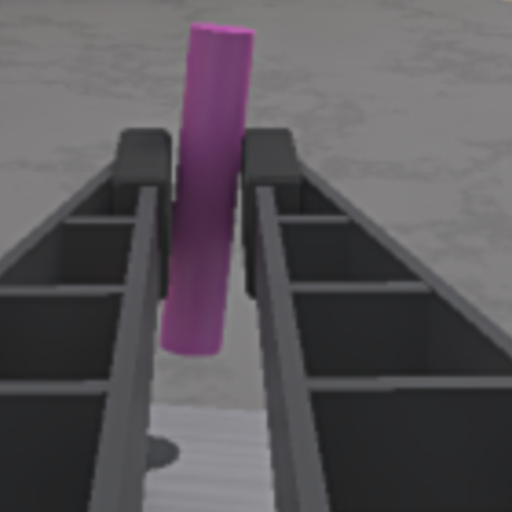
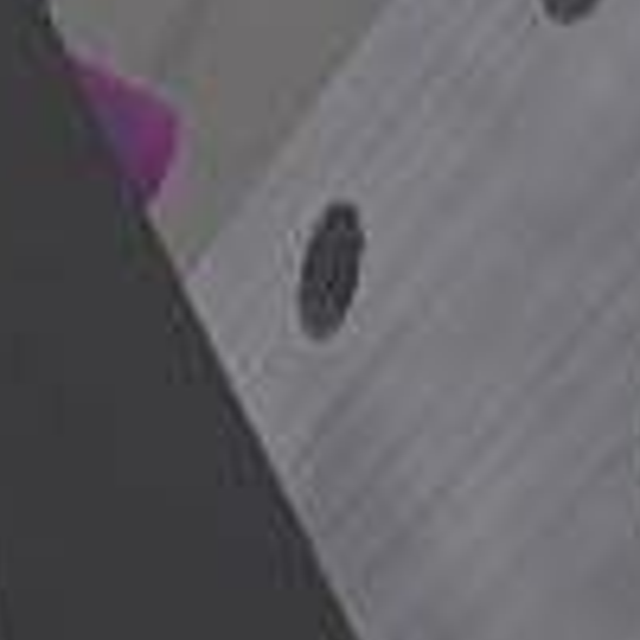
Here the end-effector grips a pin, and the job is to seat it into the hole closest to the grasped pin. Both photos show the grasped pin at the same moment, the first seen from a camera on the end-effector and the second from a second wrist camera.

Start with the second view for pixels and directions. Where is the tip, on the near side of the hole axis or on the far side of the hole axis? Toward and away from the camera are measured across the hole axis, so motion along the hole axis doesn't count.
near side
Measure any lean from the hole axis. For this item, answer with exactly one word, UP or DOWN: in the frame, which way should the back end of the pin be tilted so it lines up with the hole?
DOWN
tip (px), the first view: [190, 345]
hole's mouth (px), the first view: [144, 453]
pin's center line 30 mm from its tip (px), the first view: [215, 103]
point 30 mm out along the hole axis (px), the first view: [139, 228]
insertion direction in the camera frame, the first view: [0.01, 0.97, 0.23]
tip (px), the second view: [148, 162]
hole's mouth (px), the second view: [330, 270]
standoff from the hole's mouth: 16.2 mm
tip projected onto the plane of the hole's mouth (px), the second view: [382, 241]
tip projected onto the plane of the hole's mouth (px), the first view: [191, 467]
